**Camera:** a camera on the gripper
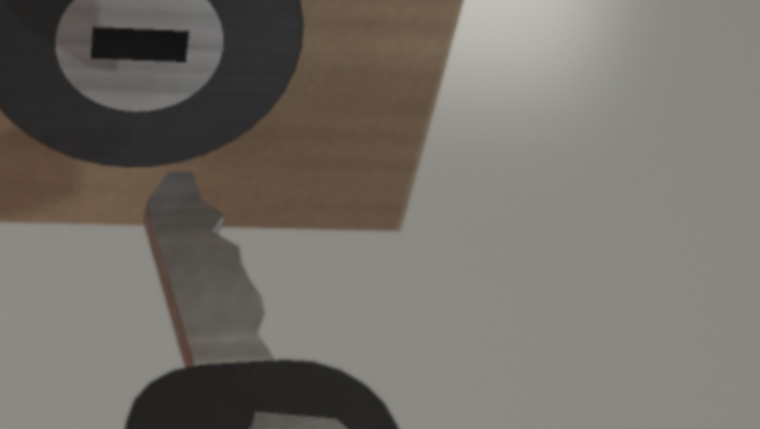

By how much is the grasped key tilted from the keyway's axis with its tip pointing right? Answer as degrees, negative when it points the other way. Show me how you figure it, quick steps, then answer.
Tip at (178, 182)
20 mm back along its center line: (241, 386)
If it were straight, that would be at (200, 383)
The difference has a component of 41.4 px right
At about 15.02 px/mm, that's 41.4 / 15.02 = 2.8 mm
Its back end leans asin(2.8 / 20) = 8° that way, so its tip points left
Answer: -8
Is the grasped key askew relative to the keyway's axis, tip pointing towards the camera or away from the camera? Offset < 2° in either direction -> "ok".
towards
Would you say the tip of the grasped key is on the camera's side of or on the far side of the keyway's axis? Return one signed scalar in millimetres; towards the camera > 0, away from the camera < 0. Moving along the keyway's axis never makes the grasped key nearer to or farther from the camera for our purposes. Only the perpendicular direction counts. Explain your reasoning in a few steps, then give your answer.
Tip at (178, 182), keyway at (139, 44)
Gap along the axis ≈ 6.7 mm
Pushed straight in, it lands at (171, 124)
Its miss has a component of 82.6 px away from the camera
Scale that way ≈ 10.66 px/mm
Offset = 82.6 / 10.66 = 7.7 mm
Answer: -7.7
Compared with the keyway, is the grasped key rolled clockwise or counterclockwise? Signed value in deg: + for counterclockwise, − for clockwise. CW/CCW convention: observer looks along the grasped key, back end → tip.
-4
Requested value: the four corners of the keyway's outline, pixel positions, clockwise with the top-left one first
(92, 26), (189, 30), (186, 62), (90, 58)
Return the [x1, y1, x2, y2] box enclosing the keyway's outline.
[90, 26, 189, 62]
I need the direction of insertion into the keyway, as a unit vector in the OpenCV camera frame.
[-0.10, -0.76, 0.64]
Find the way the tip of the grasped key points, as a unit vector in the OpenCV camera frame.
[-0.24, -0.77, 0.59]
